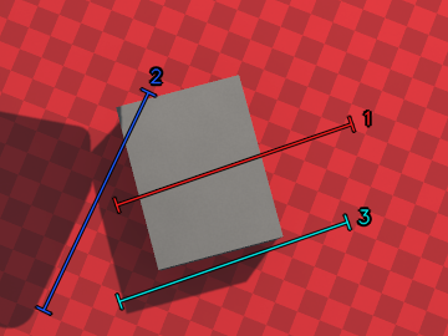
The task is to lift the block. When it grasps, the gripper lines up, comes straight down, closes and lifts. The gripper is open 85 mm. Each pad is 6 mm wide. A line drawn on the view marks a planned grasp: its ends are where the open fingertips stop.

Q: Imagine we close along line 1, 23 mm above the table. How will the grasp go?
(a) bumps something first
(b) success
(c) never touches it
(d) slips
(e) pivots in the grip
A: b
